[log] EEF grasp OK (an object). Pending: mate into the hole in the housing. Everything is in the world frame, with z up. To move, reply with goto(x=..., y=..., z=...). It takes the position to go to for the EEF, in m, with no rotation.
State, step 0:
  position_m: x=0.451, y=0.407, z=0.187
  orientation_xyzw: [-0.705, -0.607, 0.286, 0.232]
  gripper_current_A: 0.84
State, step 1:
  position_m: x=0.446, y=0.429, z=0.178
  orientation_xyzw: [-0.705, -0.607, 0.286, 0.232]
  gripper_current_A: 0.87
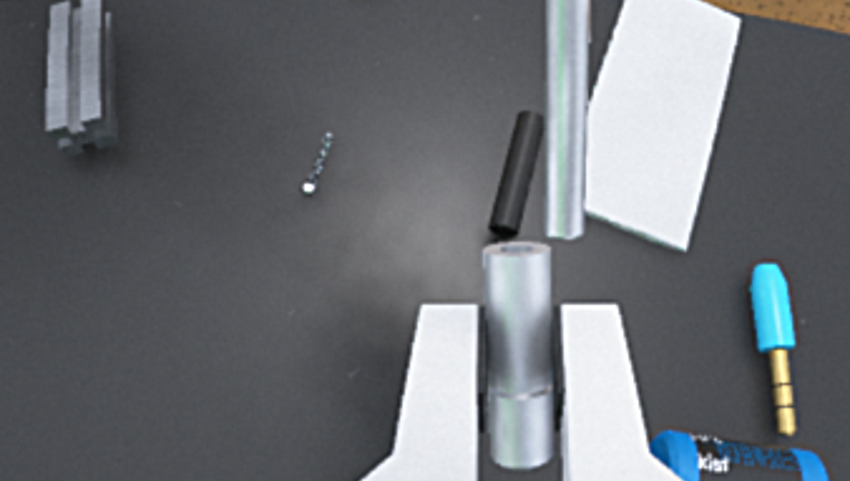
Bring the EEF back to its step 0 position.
goto(x=0.451, y=0.407, z=0.187)
